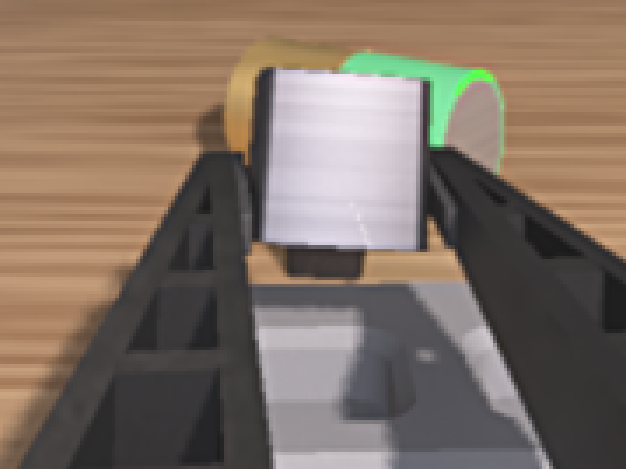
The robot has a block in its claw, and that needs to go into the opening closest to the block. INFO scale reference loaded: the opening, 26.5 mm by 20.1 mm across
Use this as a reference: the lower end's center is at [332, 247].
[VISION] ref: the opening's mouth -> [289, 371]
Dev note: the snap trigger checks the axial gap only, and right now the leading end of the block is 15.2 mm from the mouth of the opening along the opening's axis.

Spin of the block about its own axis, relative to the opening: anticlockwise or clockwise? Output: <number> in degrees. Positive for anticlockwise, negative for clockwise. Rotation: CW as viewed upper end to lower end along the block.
4
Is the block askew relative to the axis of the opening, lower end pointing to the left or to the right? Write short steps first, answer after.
Lower end at [332, 247]
20 mm back along its center line: [340, 82]
If it were straight, that would be at [334, 86]
The difference has a component of 7.5 px to the right
At about 7.76 px/mm, that's 7.5 / 7.76 = 1.0 mm
Its upper end leans asin(1.0 / 20) = 3° that way, so its lower end points to the left
=> Left
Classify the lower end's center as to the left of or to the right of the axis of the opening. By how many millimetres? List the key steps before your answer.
Lower end at [332, 247], opening at [289, 371]
Gap along the axis ≈ 15.2 mm
Pushed straight in, it lands at [330, 369]
Its miss has a component of 41.7 px to the right
Scale that way ≈ 7.99 px/mm
Offset = 41.7 / 7.99 = 5.2 mm
=> Right, 5.2 mm
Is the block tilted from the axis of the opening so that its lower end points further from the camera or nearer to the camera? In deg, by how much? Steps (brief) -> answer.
If it were straight, the block would be seen about 69° from end-on
It's seen about 90° from end-on
Its upper end leans 90 - 69 = 21° further from the camera, so its lower end points nearer to the camera
=> Nearer, 21°
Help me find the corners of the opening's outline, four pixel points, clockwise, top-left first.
[188, 334], [387, 332], [402, 412], [176, 415]
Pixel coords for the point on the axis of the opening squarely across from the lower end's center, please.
[290, 248]
